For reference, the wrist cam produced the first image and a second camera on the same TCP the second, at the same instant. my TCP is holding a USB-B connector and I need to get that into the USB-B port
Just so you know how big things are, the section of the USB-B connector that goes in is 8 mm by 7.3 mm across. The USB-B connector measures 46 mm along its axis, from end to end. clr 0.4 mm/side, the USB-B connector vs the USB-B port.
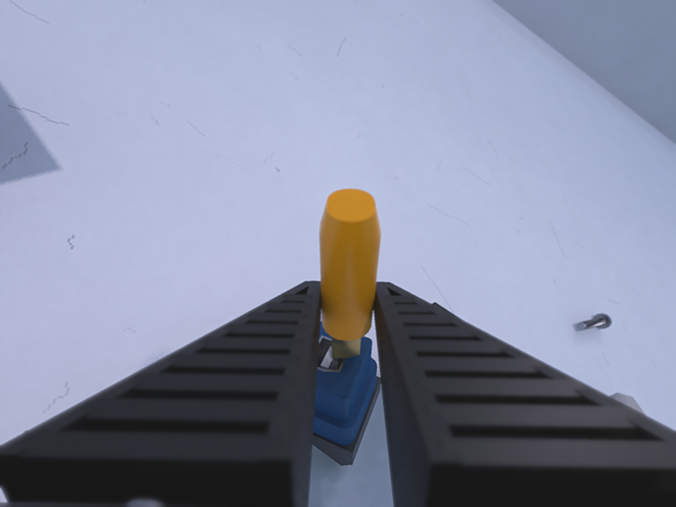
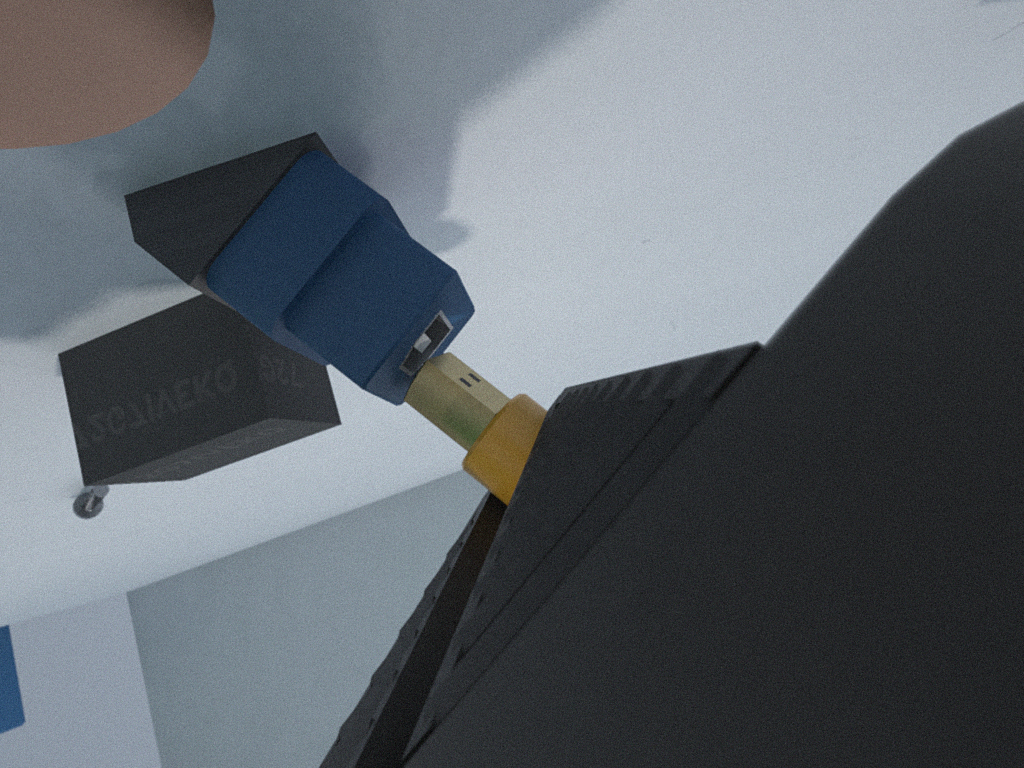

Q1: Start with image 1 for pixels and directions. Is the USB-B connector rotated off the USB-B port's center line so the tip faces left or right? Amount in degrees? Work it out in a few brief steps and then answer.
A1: Tip at (345, 345)
30 mm back along its center line: (348, 264)
If it were straight, that would be at (345, 267)
The difference has a component of 3.5 px right
At about 4.6 px/mm, that's 3.5 / 4.6 = 0.8 mm
Its back end leans asin(0.8 / 30) = 2° that way, so its tip points left
Answer: 2° left
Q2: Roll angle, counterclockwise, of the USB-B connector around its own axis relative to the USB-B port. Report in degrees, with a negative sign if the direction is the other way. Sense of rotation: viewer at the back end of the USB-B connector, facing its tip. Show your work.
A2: Across its tip, its midline runs from (332, 345) to (359, 346)
Matched to the USB-B port, that would run from (333, 341) to (358, 350)
So it's rolled about 23° counterclockwise
Answer: 23
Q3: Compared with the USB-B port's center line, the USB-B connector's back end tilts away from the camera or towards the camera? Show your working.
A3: If it were straight, the USB-B connector would be seen about 33° from end-on
It's seen about 35° from end-on
Its back end leans 35 - 33 = 2° away from the camera, so its tip points towards the camera
Answer: Away
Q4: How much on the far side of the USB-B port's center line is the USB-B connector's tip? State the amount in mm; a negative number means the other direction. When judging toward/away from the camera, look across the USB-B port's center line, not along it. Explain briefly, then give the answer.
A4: Image 1: tip at (345, 345), USB-B port at (329, 355)
Image 2: tip at (424, 375), USB-B port at (426, 345)
Let g be the gap along the axis, d the offset away from image 1's camera, and s the offset to the right in image 1
s ≈ 4.5 mm
In image 1 it looks 2.2 mm out along the axis: 0.53 g + 0.85 d - 0.03 s = 2.2
In image 2 it looks 2.3 mm out along the axis: 0.96 g + 0.26 d + 0.11 s = 2.3
Solving: g = 1.4 mm, d = 1.9 mm
Answer: 1.9
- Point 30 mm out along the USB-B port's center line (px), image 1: (324, 278)
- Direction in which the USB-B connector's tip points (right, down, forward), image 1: [0.00, 0.75, 0.66]
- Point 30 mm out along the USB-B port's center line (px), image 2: (606, 483)
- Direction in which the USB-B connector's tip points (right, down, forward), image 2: [-0.78, -0.61, 0.11]
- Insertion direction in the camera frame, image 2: [-0.79, -0.60, 0.15]
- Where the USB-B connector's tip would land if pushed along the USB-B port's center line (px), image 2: (416, 369)
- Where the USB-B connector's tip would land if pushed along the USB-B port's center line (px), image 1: (345, 348)
